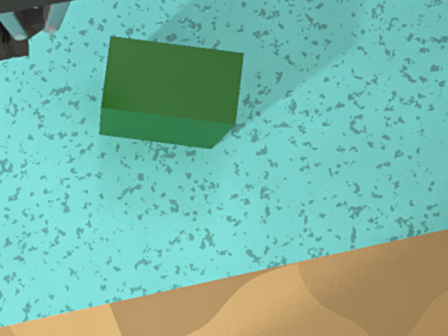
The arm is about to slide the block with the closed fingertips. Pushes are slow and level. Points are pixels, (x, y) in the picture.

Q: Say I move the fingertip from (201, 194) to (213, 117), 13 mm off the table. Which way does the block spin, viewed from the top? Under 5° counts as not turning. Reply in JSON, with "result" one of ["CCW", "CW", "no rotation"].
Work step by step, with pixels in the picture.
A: In the picture, it goes mostly up.
The center of mass is at (165, 97). Projected to the push's height, it's at (161, 105).
The push's line passes right of the center of mass.
Pushing up, right of the center of mass, turns it counterclockwise.
Answer: {"result": "CCW"}
